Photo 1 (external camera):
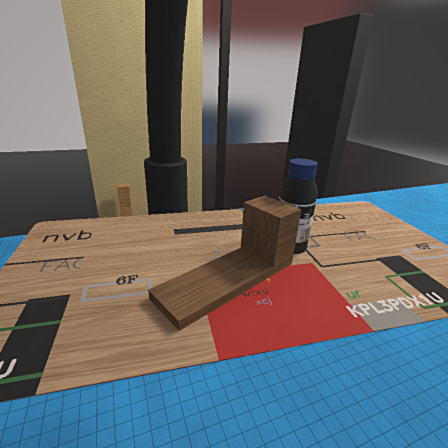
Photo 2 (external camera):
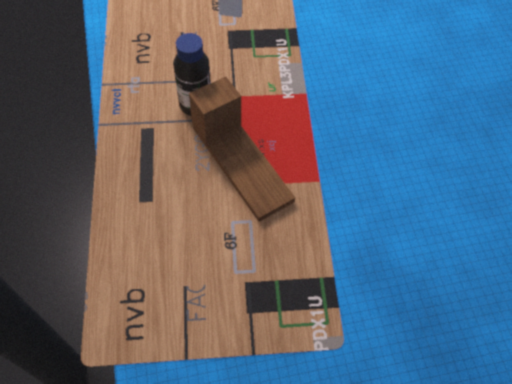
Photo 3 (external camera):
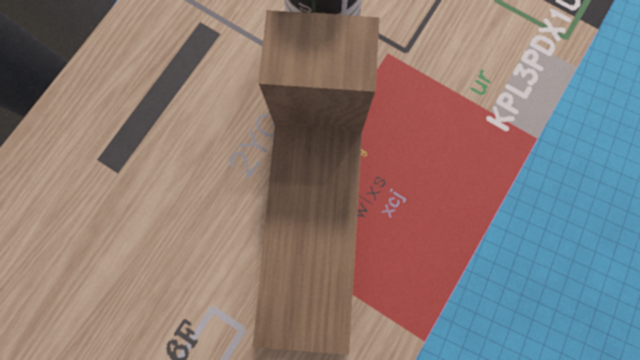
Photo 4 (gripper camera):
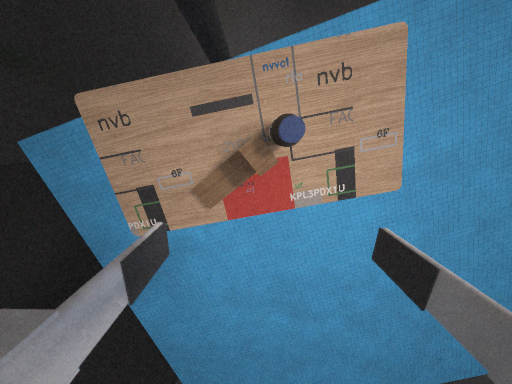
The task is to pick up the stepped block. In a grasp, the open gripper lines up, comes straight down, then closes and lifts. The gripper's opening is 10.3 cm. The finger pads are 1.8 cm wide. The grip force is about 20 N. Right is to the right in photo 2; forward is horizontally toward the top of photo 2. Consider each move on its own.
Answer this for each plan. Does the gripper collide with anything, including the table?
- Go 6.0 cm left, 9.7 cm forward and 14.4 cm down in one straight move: Yes.
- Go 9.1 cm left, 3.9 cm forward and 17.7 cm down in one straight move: No.
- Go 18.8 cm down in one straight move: No.
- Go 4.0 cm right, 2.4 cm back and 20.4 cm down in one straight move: No.
